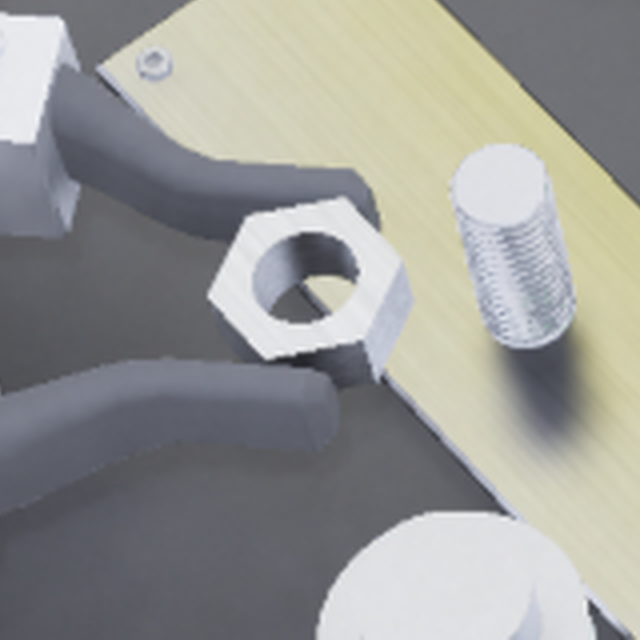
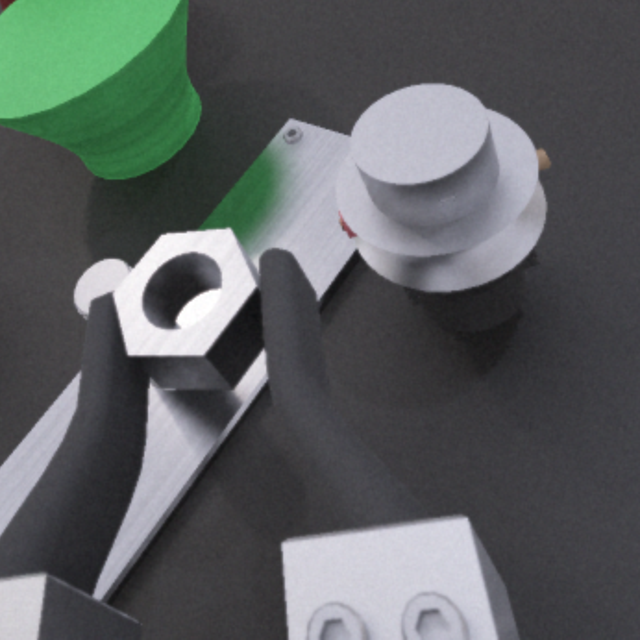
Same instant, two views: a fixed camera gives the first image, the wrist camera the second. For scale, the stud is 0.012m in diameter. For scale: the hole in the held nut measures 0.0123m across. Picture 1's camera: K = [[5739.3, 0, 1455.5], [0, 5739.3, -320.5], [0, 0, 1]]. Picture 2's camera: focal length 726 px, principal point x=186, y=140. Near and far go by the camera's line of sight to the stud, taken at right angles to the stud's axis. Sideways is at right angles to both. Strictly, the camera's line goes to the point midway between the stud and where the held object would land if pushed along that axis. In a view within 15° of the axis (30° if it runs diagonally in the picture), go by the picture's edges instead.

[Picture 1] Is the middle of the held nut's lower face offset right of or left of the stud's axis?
left
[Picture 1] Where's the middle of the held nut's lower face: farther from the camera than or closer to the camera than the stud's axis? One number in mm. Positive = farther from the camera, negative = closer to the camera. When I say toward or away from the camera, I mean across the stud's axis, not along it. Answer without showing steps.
-14.5
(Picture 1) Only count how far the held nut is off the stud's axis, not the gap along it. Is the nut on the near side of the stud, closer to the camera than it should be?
Yes
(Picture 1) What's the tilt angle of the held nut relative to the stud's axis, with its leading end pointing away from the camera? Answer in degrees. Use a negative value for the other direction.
0
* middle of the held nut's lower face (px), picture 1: x=319, y=322
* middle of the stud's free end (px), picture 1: x=499, y=183
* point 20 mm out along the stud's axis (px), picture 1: x=477, y=93
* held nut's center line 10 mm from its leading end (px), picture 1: x=305, y=278
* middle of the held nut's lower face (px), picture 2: x=211, y=326
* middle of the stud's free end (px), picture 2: x=101, y=285
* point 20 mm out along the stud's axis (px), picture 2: x=38, y=216
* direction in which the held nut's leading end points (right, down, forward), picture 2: [0.43, 0.66, 0.62]
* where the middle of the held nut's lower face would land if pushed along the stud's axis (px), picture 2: x=222, y=341
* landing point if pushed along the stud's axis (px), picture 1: x=324, y=340
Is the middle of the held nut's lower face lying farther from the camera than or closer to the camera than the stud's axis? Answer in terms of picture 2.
closer
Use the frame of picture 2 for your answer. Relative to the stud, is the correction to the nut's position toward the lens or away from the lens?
Away from the lens
